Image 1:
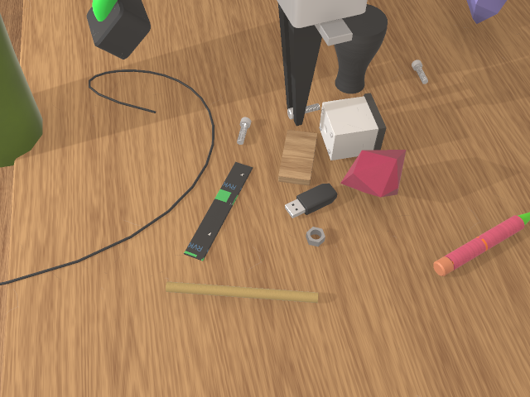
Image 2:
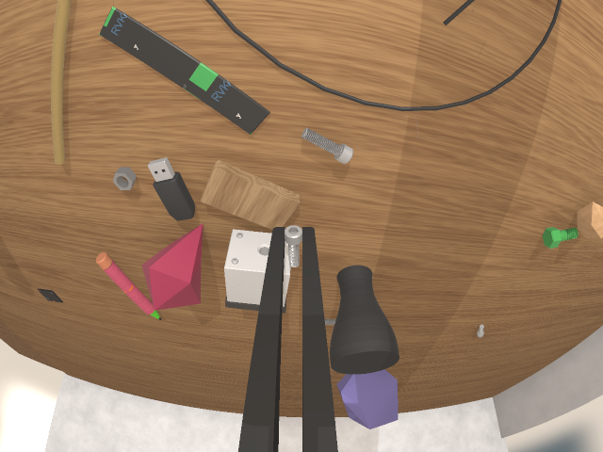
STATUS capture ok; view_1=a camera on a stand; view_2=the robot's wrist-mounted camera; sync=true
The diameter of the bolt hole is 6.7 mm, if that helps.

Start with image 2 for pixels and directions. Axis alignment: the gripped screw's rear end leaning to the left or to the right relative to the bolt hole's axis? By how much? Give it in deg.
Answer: Left, 8°

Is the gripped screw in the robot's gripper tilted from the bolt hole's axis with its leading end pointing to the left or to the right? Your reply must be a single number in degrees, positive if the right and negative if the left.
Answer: +8

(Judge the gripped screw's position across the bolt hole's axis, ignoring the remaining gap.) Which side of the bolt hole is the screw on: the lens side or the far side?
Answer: the lens side
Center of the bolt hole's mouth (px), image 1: [325, 129]
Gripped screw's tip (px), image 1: [318, 106]
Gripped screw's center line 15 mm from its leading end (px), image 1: [302, 110]
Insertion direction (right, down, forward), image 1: [0.98, -0.16, 0.13]
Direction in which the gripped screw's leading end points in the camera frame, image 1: [0.94, -0.27, 0.20]
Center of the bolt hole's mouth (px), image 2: [264, 249]
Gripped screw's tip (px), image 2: [294, 263]
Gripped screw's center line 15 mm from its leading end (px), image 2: [293, 246]
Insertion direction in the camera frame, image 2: [-0.14, 0.71, 0.69]
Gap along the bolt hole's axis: 2.0 mm
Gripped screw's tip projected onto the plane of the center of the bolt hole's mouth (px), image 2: [293, 266]
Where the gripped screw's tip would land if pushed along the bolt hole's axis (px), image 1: [321, 106]

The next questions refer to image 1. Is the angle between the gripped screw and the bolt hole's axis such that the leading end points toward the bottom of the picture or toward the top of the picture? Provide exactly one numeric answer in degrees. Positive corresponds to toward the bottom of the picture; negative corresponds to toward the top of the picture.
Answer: -6

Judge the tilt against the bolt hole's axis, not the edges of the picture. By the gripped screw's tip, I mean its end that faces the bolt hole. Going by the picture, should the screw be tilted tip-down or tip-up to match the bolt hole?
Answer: tip-down

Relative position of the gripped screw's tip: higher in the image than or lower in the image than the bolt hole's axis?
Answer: Higher

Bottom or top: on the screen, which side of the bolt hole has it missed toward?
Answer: top
